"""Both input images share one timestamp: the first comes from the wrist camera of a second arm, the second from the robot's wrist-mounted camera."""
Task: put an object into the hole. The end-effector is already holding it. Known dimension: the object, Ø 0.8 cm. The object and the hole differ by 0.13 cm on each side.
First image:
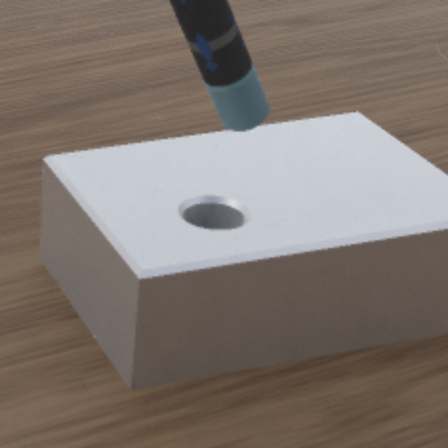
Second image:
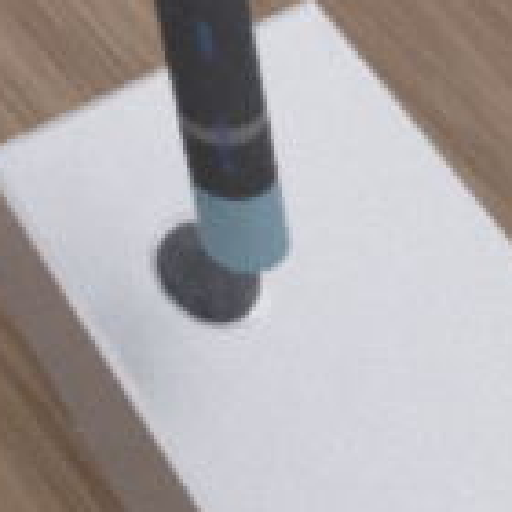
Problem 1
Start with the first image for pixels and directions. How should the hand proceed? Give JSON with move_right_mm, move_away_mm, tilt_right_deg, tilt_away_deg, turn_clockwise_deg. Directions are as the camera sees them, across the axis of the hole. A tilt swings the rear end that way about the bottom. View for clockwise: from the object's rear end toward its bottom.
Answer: {"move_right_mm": -3.7, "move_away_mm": 1.4, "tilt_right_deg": 22, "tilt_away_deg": 17, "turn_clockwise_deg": 0}

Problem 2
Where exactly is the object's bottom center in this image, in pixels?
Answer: x=247, y=119

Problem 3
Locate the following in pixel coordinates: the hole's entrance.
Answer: x=214, y=212

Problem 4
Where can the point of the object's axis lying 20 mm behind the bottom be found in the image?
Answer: x=208, y=25

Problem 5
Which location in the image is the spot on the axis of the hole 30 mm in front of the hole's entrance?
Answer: x=232, y=50

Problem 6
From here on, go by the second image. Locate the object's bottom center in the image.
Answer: x=246, y=246

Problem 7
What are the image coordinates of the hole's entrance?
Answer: x=210, y=268

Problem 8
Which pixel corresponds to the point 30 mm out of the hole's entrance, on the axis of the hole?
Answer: x=285, y=168

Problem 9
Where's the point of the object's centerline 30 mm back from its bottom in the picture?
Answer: x=203, y=13

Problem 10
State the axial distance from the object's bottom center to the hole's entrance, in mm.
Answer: 19 mm

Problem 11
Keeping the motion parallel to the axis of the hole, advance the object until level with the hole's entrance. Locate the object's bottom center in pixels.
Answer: x=202, y=303

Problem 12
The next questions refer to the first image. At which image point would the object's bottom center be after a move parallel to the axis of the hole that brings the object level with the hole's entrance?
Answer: x=235, y=218

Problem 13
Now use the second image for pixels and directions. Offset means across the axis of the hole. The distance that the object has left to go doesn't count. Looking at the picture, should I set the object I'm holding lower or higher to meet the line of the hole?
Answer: higher
